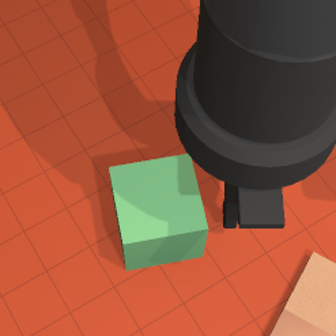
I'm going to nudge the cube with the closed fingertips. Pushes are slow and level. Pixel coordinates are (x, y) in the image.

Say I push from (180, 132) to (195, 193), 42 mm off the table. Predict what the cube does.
It slides, and turns clockwise by about 35° (seen from above).
